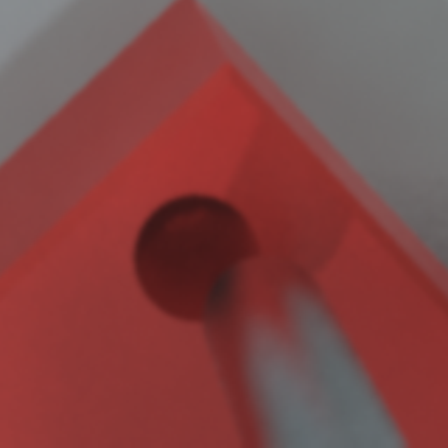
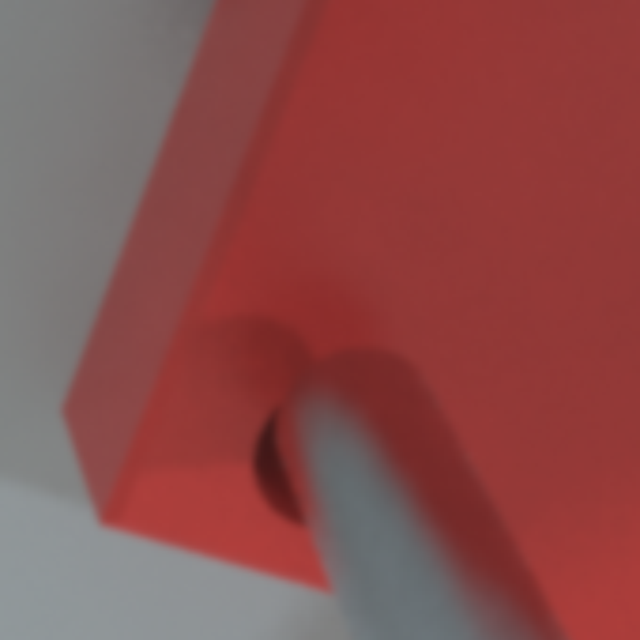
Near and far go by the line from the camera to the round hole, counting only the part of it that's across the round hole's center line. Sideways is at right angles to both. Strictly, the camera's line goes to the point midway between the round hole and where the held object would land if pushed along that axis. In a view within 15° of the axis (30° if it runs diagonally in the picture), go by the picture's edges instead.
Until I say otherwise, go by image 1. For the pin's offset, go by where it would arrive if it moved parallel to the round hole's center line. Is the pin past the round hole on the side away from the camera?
Yes

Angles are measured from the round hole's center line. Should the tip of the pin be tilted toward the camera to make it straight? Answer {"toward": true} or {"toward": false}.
{"toward": true}

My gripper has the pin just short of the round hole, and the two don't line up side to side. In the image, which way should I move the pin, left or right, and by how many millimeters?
Left, 4.0 mm

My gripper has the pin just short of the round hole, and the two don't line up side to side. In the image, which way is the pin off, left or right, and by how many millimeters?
Right, 4.0 mm
